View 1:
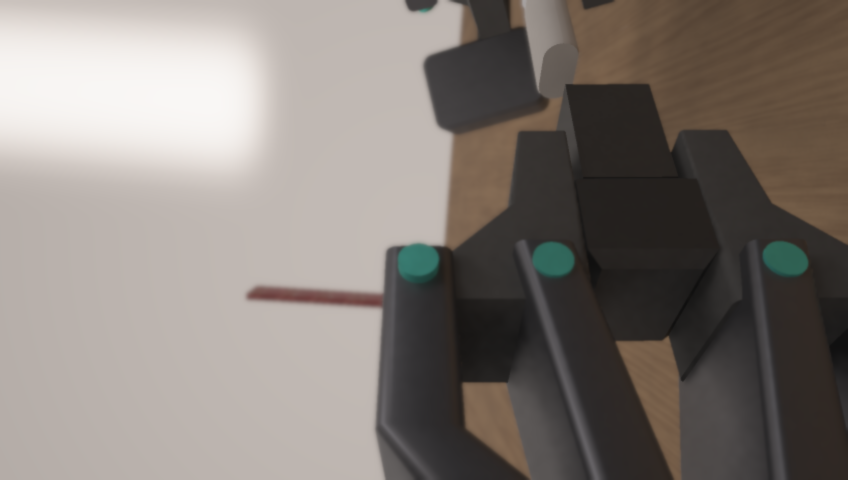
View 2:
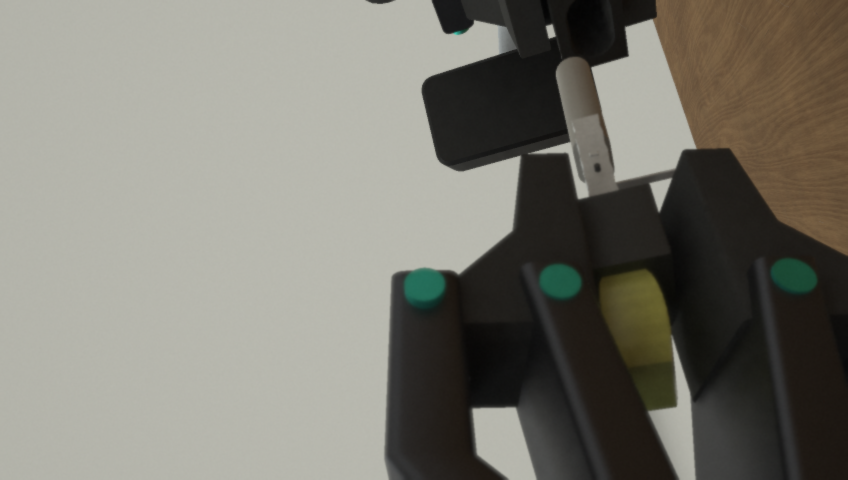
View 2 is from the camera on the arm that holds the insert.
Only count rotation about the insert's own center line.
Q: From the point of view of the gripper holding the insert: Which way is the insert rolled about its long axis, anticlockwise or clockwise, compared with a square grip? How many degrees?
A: anticlockwise, 17.4 degrees
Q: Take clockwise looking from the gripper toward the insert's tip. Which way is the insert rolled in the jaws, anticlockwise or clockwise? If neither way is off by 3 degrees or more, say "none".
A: anticlockwise
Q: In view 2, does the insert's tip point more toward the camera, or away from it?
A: away
